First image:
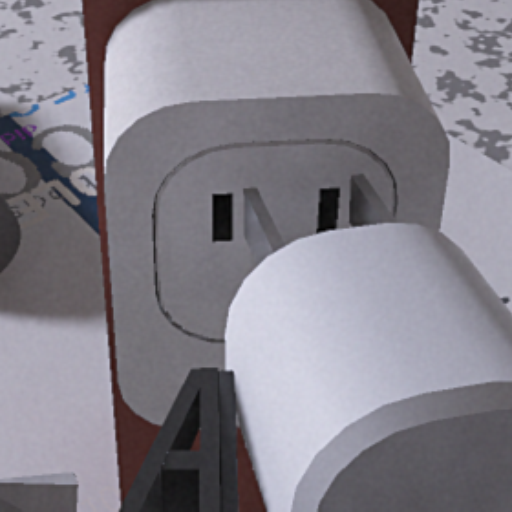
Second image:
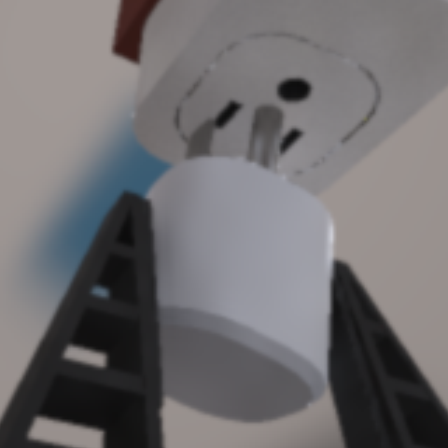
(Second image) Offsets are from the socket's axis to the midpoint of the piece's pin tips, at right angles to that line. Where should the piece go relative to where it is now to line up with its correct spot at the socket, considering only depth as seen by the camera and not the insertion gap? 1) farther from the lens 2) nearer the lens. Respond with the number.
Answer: 2
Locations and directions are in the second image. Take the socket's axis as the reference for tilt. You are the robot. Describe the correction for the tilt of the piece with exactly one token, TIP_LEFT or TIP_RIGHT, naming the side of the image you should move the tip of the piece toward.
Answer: TIP_LEFT
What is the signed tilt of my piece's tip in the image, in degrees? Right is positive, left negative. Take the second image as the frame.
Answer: 10°
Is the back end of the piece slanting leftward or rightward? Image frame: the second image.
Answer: It slants leftward.
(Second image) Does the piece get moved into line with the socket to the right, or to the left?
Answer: right
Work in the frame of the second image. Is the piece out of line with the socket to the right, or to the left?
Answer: left
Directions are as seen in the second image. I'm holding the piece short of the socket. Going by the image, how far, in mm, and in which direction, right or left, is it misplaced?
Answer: 4.3 mm, left
